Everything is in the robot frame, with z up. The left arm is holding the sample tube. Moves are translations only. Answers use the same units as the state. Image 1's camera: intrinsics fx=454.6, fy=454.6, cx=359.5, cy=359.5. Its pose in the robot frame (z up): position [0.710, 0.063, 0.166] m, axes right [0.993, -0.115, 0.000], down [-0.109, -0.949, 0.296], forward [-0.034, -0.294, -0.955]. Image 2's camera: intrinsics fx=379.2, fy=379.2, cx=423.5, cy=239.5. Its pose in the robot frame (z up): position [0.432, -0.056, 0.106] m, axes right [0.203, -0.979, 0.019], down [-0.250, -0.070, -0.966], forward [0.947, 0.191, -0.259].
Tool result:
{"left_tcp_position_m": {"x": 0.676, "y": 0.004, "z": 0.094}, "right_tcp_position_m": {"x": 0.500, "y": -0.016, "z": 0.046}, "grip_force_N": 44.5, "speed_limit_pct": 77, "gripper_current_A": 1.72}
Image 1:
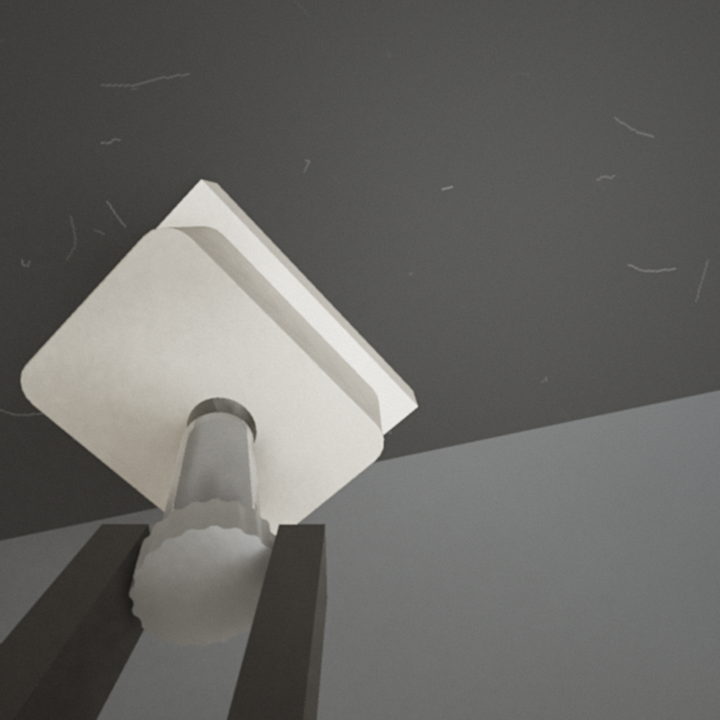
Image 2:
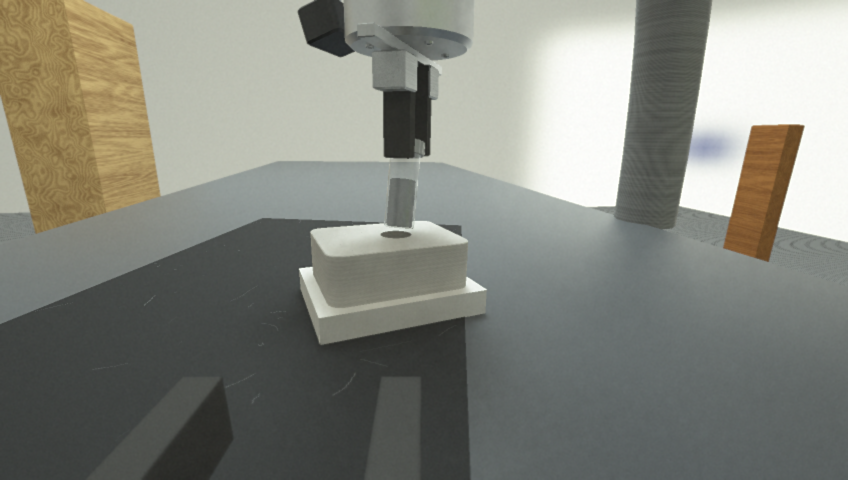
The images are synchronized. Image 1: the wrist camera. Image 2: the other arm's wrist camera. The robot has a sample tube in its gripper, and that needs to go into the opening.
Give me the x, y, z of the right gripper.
{"x": 0.500, "y": -0.016, "z": 0.046}
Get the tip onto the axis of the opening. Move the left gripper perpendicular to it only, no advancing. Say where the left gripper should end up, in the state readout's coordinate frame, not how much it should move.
{"x": 0.676, "y": 0.006, "z": 0.094}
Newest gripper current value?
1.72 A
